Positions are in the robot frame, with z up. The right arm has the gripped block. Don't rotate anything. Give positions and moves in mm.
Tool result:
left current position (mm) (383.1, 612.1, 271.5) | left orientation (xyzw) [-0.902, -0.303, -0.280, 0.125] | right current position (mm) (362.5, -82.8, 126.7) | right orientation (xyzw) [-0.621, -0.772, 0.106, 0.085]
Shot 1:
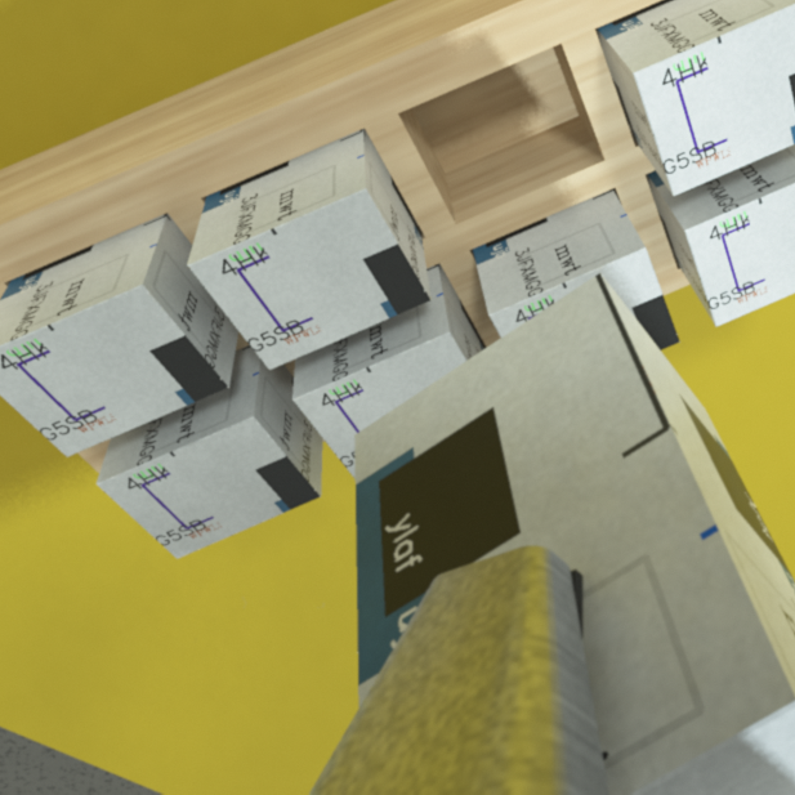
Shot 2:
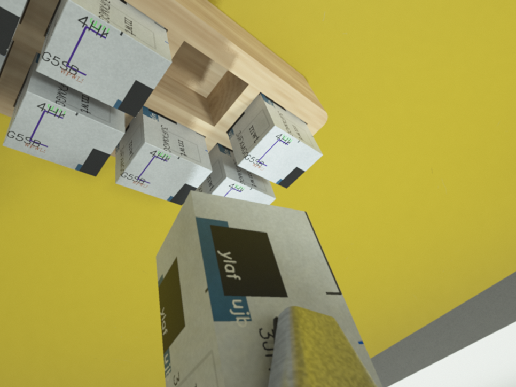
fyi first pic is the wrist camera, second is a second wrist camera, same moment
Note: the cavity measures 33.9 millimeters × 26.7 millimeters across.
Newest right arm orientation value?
[-0.621, -0.772, 0.106, 0.085]
